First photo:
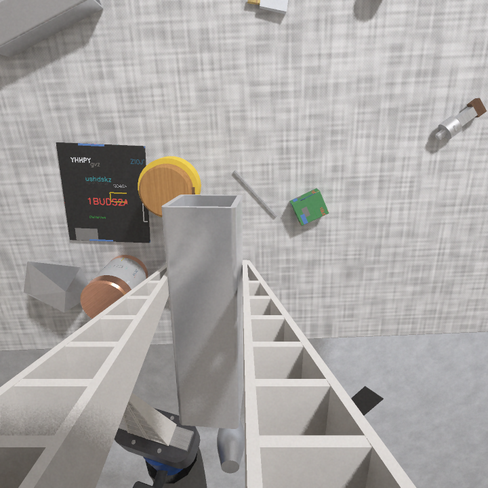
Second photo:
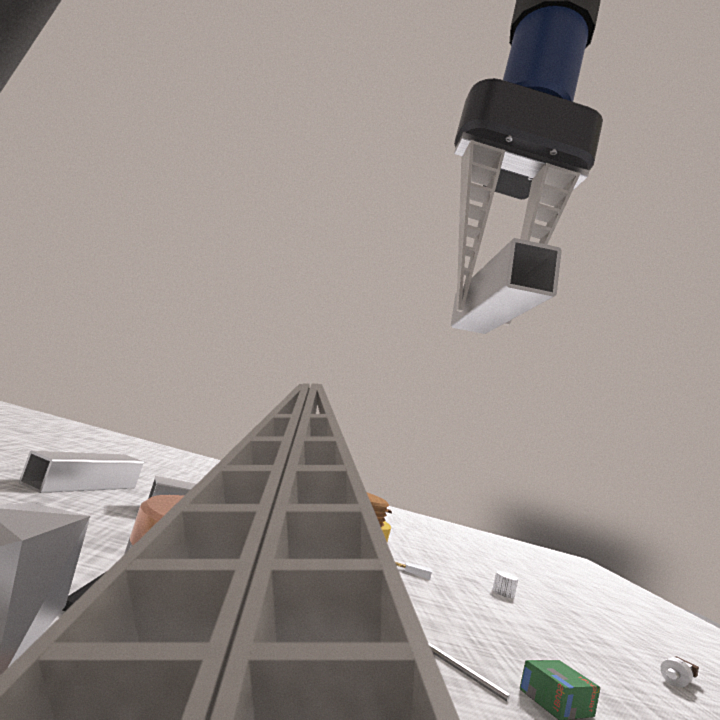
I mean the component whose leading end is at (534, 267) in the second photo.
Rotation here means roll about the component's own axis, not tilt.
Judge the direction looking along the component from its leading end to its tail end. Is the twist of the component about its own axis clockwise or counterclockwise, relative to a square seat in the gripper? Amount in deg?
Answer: 5 deg counterclockwise
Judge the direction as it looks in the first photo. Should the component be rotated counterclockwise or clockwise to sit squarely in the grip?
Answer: Counterclockwise
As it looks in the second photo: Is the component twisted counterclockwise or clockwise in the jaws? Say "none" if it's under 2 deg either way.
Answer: Counterclockwise
